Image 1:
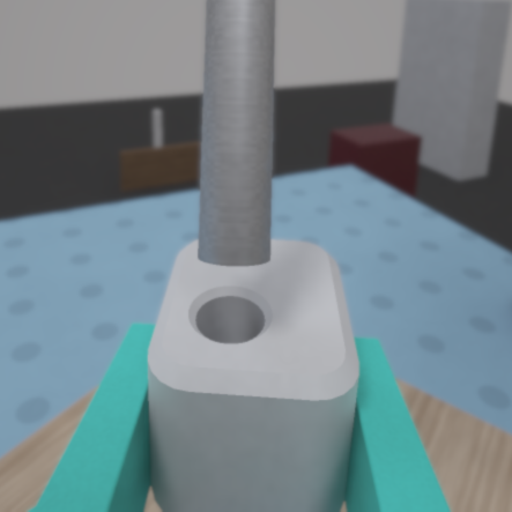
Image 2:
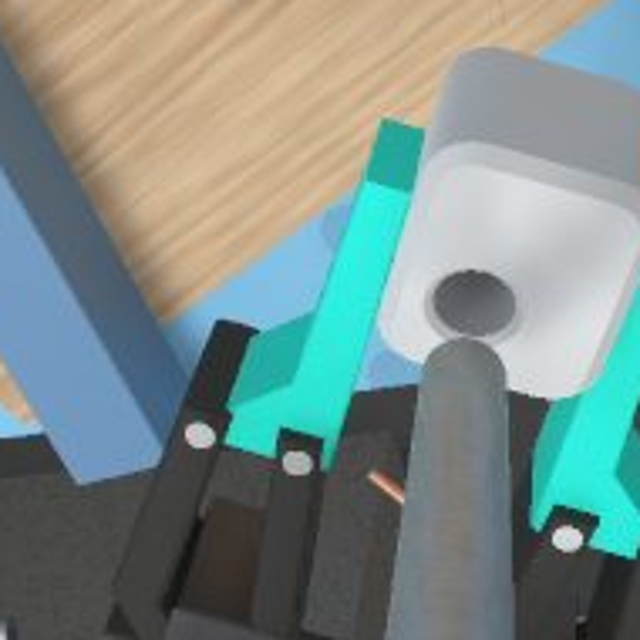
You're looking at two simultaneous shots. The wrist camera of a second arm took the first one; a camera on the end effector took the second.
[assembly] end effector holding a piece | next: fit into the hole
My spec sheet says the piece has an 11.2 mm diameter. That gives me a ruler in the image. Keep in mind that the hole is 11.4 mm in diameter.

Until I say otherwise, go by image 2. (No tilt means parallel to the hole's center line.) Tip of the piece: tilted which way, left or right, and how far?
2° to the left

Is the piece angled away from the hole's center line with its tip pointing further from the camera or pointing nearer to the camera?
further

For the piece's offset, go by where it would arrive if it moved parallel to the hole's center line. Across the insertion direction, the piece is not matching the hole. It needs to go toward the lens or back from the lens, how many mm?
Toward the lens, 2.1 mm.

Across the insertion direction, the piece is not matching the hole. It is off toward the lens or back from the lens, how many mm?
Back from the lens, 2.1 mm.
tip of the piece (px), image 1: (234,257)
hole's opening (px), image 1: (230,312)
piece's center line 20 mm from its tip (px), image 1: (237,126)
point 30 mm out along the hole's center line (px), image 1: (235,141)
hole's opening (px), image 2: (473,309)
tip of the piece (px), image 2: (463,378)
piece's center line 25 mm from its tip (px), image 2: (459,455)
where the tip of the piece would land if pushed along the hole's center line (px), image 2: (472,321)
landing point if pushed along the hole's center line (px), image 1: (232,321)
